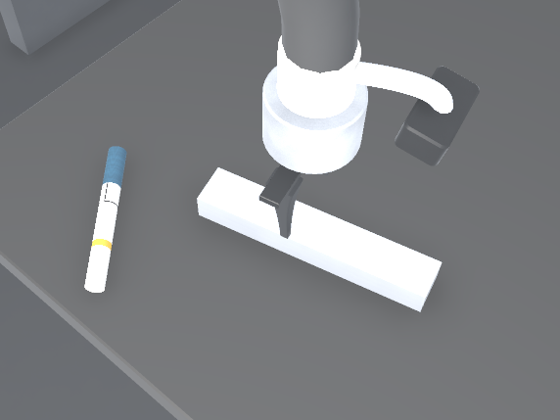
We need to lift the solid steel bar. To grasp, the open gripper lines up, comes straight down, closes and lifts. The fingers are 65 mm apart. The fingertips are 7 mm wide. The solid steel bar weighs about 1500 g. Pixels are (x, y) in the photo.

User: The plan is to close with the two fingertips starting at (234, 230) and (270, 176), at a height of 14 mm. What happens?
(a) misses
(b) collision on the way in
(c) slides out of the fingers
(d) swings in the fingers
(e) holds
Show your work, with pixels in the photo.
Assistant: Way in: clear.
The fingers overlap it by 10 mm from their tips.
Width at the pads: 36 mm
Once gripped, the pads press on it head-on.
Weight: about 1500 g
Center of mass: (316, 237), 64 mm horizontally from the middle of where it's gripped
That's more twist than the pads can resist.
Answer: d
